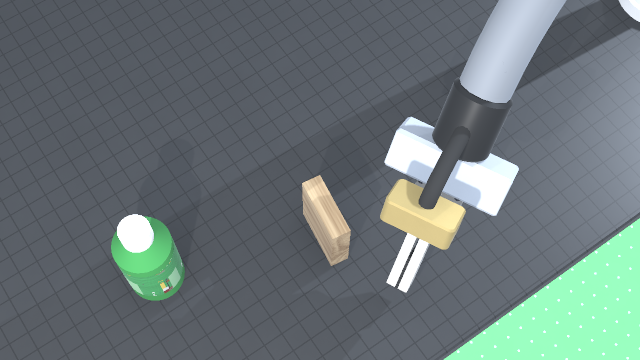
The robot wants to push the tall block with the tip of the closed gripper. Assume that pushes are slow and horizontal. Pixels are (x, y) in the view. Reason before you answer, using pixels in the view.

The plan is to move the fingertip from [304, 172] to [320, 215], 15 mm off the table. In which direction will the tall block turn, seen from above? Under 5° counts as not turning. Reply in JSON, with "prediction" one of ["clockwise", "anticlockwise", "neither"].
Center of mass: [325, 221]
Looking along the push, its line passes 1 mm left of the center of mass.
That leaves almost no lever to turn it.
Answer: {"prediction": "neither"}
